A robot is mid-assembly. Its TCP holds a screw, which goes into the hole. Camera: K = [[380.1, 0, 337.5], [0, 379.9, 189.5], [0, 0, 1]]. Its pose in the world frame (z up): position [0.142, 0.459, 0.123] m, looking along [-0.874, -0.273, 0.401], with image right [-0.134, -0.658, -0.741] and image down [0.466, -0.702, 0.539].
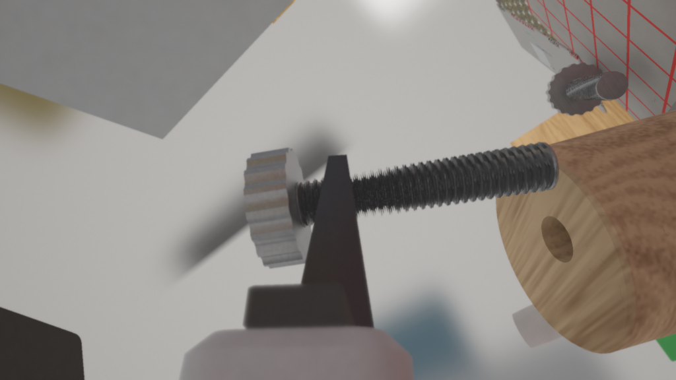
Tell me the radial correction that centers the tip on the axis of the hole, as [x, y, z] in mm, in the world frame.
[-4.4, -29.0, 17.3]

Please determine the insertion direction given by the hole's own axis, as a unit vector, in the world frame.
[-0.28, -0.46, -0.84]

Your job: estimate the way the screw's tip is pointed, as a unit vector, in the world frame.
[-0.15, -0.52, -0.84]

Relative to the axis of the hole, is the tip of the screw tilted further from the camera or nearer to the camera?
nearer

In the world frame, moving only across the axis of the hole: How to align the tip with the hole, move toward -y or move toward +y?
-y

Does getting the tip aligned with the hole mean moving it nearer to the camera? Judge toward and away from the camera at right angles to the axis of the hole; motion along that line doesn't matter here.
no

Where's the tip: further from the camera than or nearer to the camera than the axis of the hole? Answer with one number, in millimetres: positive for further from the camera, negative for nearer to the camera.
-23.7

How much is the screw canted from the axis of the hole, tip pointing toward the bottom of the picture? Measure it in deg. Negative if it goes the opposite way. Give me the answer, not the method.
7

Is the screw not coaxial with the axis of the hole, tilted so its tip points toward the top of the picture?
no

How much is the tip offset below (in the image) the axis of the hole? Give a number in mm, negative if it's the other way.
-24.4

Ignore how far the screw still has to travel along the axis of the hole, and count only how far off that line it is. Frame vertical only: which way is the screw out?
Toward the top

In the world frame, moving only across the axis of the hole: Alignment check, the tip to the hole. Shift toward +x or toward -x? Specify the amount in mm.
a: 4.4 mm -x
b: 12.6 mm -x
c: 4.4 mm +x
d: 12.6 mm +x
a
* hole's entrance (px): (556, 239)
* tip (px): (546, 165)
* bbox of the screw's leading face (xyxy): [536, 143, 559, 188]
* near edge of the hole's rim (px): (570, 237)
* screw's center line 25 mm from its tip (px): (467, 178)
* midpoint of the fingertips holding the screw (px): (342, 175)
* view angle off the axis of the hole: 61°
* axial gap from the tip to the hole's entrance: 7.3 mm
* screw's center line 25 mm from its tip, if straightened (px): (471, 186)
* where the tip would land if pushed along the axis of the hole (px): (568, 159)
